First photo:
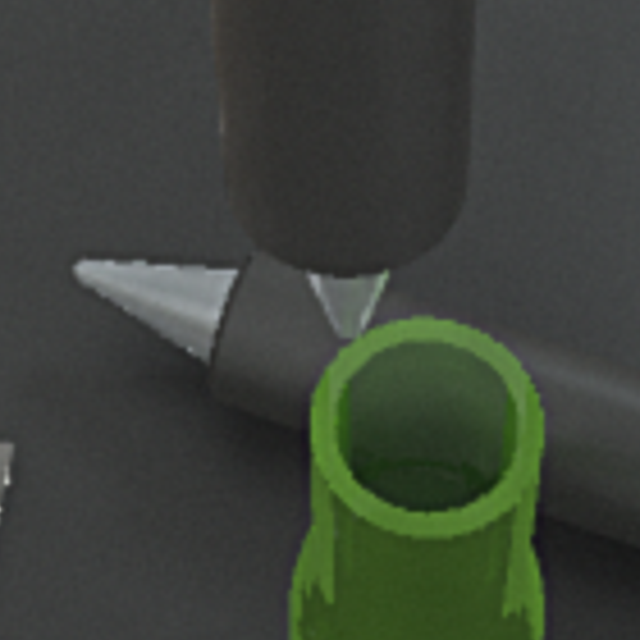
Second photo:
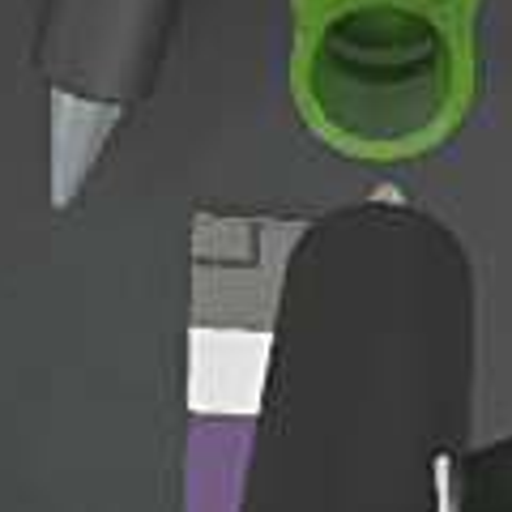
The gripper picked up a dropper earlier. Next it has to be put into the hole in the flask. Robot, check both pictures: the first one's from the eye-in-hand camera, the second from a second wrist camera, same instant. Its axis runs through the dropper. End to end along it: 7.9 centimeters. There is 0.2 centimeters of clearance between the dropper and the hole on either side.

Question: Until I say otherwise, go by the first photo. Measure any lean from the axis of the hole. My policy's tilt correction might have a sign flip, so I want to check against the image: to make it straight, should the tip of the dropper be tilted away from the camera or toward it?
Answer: The tip should be tilted away from the camera.
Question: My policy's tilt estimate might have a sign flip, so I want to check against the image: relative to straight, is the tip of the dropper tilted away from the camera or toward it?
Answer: The tip is tilted toward the camera.
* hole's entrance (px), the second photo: [382, 74]
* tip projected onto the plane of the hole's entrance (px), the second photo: [388, 131]
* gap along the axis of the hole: 16 mm
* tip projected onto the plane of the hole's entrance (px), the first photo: [348, 427]
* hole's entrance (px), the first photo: [427, 423]
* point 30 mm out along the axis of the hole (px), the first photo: [438, 215]
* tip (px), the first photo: [349, 326]
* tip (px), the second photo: [387, 194]
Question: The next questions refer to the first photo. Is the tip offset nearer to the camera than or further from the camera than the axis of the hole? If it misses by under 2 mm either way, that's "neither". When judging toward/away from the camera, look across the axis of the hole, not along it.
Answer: neither
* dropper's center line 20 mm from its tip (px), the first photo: [346, 165]
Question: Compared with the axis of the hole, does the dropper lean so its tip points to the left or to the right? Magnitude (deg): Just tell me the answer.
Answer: 0.8 degrees right
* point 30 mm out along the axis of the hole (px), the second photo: [379, 197]
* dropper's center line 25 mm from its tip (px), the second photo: [374, 318]
